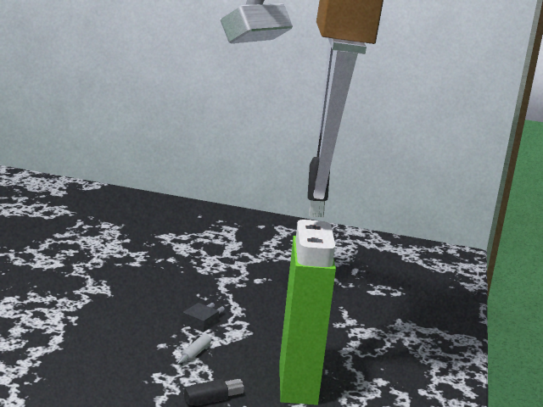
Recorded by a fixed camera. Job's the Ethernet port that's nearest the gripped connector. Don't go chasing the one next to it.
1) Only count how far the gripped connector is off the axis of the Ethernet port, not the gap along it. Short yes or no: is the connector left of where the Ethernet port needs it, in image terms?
No
